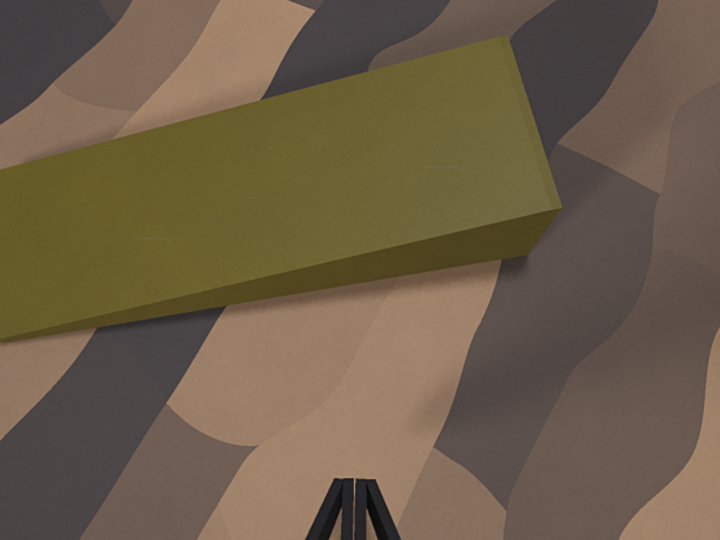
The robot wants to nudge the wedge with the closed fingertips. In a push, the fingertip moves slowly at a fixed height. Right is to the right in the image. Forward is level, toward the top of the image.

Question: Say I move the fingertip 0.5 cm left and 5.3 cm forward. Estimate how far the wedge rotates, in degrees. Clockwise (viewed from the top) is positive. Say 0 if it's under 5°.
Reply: 0

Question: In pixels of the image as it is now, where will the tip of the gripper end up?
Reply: (331, 216)

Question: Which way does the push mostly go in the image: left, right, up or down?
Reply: up

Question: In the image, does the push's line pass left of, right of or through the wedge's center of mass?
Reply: Through it
